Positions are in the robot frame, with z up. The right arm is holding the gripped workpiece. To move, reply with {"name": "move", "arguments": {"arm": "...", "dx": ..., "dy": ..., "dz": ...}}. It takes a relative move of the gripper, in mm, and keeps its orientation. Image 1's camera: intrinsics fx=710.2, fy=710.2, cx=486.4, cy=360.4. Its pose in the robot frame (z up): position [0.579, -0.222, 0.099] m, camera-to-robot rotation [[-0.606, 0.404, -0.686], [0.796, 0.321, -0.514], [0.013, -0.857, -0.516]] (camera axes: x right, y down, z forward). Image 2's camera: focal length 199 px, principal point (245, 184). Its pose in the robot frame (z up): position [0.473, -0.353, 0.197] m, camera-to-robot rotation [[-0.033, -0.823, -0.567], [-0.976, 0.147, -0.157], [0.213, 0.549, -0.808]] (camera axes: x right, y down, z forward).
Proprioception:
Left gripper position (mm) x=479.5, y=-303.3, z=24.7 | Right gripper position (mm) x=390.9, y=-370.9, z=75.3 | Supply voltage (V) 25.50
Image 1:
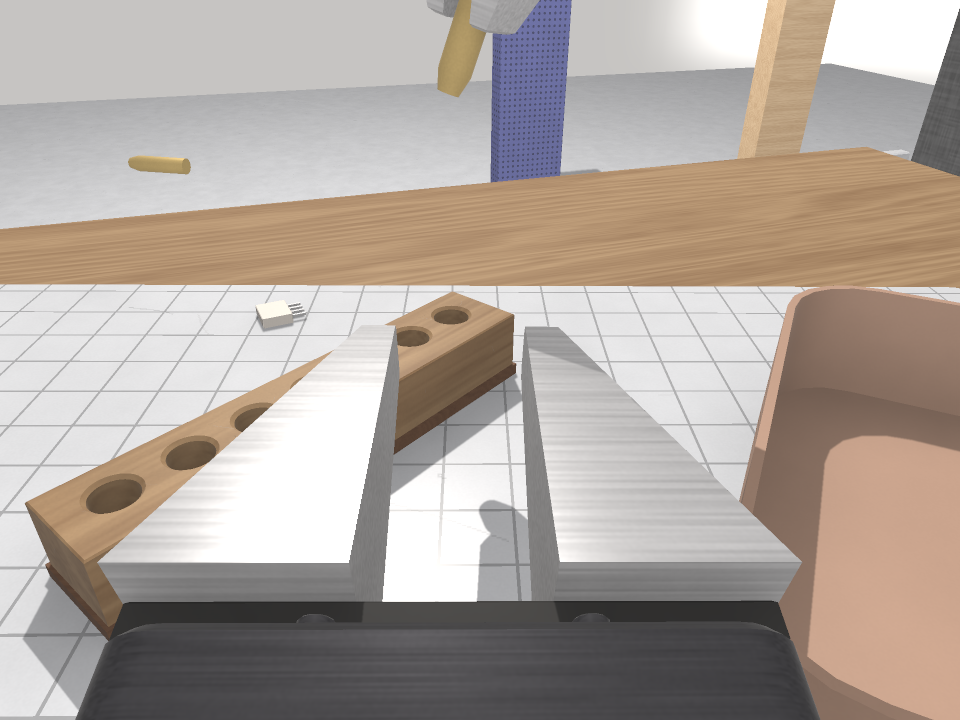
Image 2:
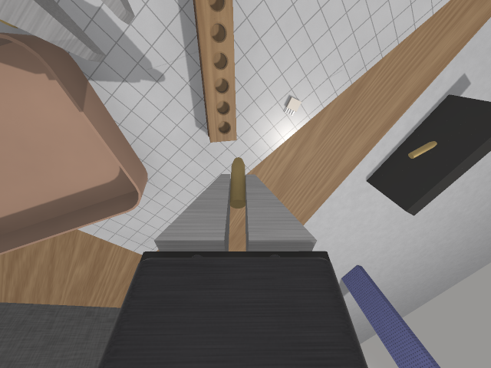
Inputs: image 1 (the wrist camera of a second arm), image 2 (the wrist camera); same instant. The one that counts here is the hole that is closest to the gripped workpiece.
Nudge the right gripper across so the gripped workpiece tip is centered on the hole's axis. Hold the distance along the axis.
{"name": "move", "arguments": {"arm": "right", "dx": 1.5, "dy": 1.2, "dz": 0.0}}
